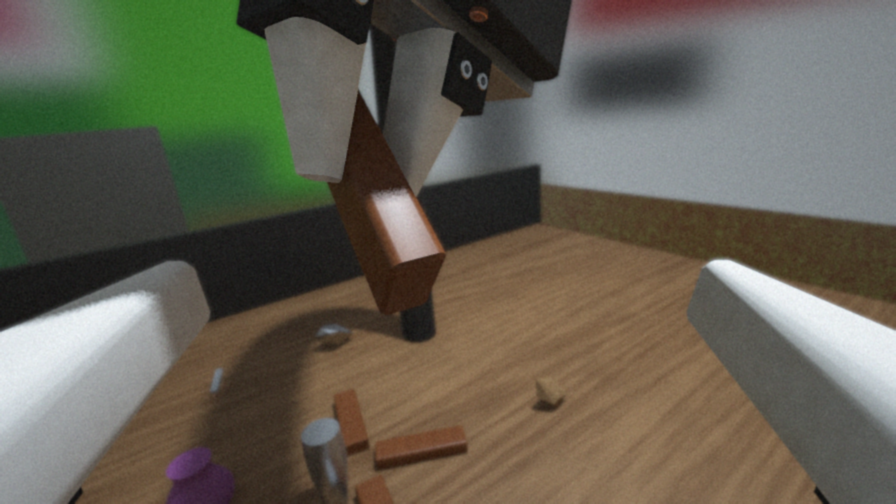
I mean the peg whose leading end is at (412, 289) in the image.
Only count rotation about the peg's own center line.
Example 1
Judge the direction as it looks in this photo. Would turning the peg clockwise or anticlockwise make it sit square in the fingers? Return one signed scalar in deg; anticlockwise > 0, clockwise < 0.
-31
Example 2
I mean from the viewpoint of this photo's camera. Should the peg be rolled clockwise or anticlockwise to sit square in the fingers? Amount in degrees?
clockwise, 31°
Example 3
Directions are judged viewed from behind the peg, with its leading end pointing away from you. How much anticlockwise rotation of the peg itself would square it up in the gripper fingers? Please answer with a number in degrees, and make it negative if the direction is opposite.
+31
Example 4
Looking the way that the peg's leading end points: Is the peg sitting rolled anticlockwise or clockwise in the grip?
clockwise
